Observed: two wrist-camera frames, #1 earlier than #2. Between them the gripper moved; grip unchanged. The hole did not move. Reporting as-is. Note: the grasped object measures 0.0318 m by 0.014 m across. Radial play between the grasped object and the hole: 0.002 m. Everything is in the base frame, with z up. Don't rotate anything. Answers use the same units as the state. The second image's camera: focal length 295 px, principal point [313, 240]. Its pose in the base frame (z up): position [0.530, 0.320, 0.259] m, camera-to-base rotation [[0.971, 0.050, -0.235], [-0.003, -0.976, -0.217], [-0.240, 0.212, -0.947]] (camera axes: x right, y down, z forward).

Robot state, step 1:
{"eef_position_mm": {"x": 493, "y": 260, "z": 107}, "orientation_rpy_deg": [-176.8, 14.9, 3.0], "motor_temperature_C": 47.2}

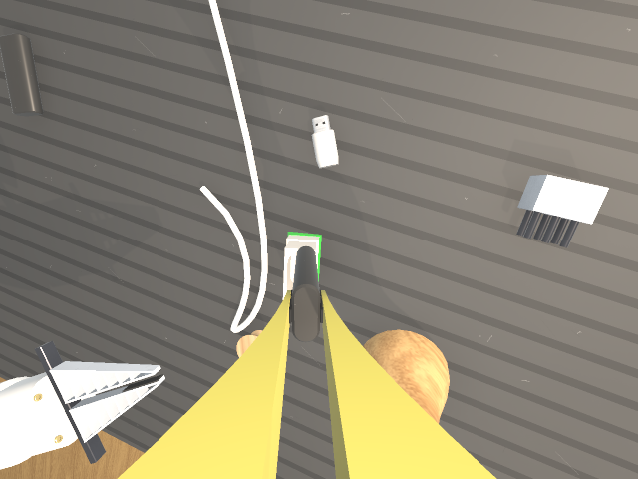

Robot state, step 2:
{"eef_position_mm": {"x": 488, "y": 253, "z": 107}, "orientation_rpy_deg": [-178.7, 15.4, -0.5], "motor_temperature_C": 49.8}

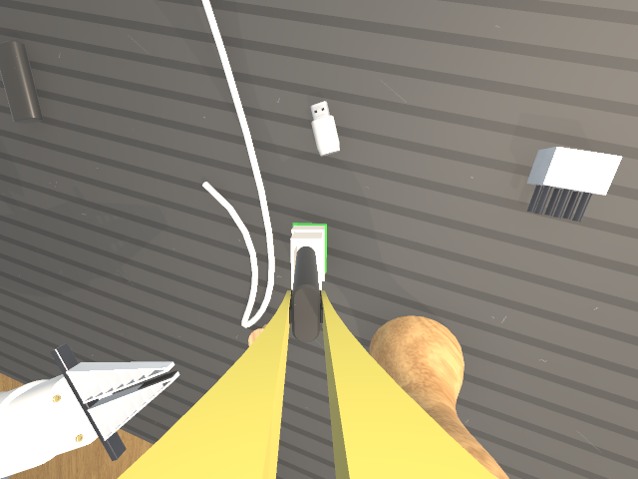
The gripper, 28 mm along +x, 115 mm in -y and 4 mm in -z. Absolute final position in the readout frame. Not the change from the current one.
{"x": 516, "y": 138, "z": 103}
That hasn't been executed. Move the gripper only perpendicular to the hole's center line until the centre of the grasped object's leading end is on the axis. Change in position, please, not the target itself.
{"x": 0, "y": 0, "z": 0}
